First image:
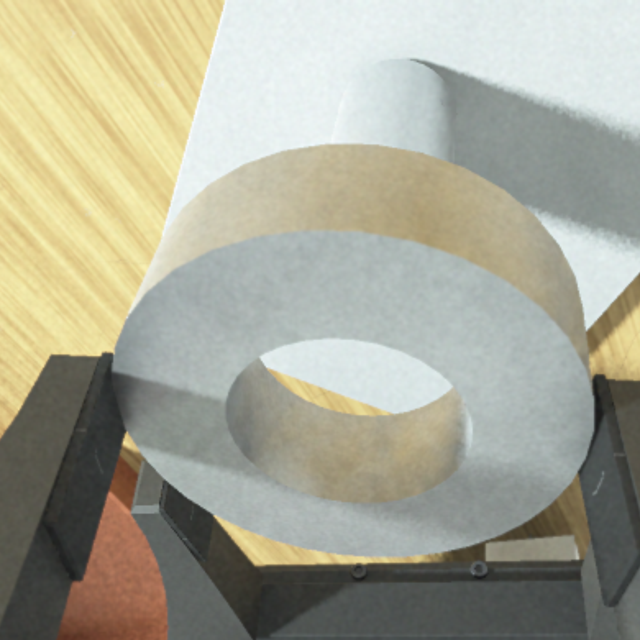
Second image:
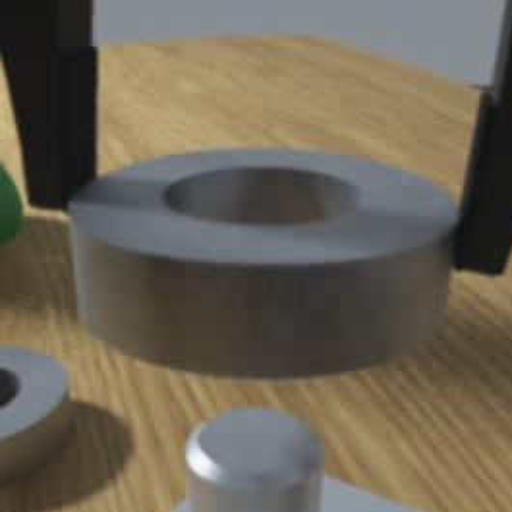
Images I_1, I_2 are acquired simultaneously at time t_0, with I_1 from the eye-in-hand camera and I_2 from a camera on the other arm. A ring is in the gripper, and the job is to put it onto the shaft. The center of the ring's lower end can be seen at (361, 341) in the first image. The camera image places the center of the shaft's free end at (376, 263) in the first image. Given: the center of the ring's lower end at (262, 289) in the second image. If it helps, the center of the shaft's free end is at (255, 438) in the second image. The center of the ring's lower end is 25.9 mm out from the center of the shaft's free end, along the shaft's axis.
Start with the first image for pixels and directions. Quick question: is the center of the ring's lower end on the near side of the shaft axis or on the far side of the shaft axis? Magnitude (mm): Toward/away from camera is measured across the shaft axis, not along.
Near side, 6 mm
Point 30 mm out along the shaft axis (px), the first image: (357, 391)
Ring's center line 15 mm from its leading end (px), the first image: (349, 419)
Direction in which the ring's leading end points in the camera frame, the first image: [0.12, -0.76, 0.64]
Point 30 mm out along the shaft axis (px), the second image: (256, 281)
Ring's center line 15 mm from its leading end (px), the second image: (263, 203)
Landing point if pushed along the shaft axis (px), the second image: (260, 419)
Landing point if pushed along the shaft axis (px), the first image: (377, 232)
